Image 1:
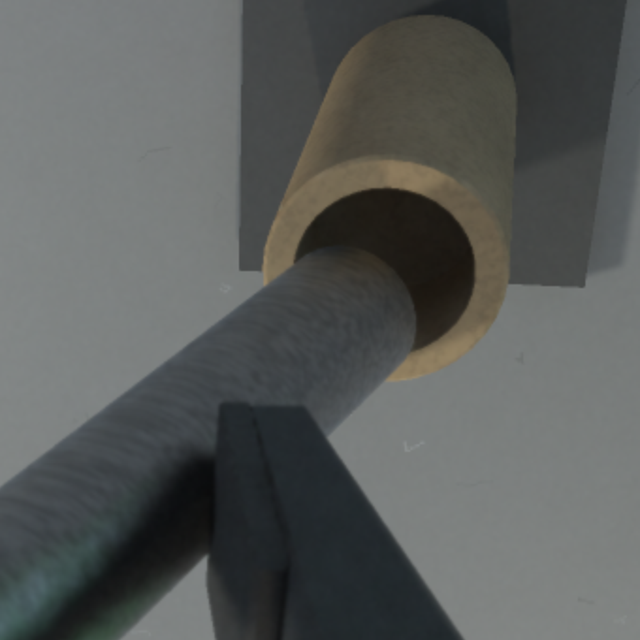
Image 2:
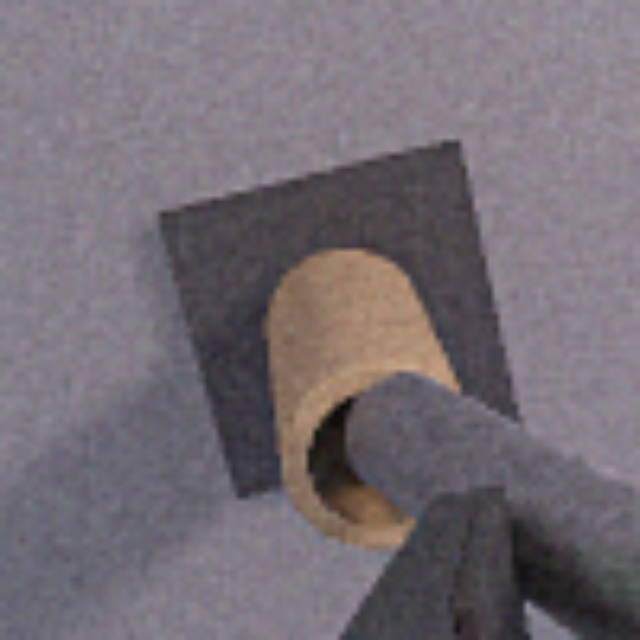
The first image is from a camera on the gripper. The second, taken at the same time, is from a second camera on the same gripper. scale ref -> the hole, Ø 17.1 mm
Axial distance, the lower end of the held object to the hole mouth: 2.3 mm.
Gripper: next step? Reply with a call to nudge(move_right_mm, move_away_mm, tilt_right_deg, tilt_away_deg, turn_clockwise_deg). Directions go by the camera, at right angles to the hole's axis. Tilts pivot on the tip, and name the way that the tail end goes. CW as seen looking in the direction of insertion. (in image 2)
nudge(-3.2, 3.4, -18, -1, 0)
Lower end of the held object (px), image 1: (346, 316)
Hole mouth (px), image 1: (382, 274)
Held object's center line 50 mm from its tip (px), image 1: (62, 561)
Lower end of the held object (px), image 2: (402, 432)
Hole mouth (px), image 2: (381, 459)
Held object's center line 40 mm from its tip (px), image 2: (582, 546)
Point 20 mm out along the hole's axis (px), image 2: (401, 530)
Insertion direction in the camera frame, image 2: [-0.27, -0.31, 0.91]
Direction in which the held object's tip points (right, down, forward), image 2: [-0.55, -0.23, 0.80]
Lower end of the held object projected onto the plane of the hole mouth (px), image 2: (400, 425)
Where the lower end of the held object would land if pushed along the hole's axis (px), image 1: (348, 306)
